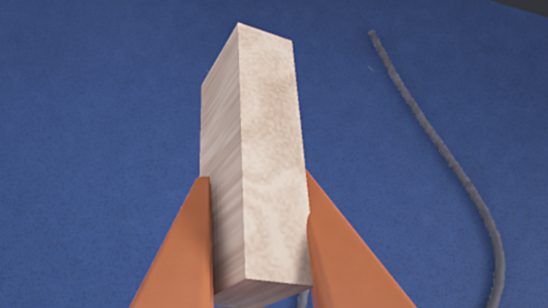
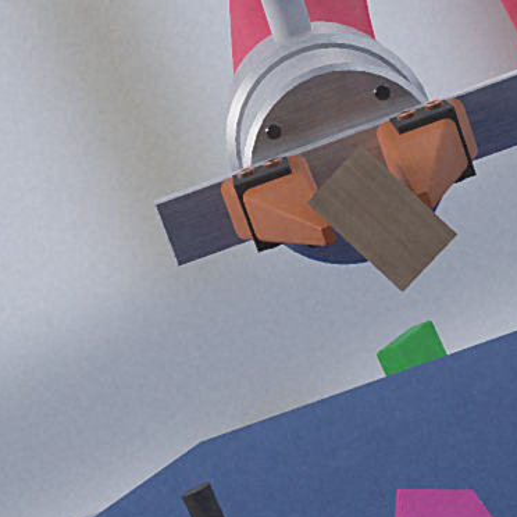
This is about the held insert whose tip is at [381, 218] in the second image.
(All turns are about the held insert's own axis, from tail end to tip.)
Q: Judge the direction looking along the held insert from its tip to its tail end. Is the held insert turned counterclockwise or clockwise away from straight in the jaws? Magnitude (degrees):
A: counterclockwise, 27 deg
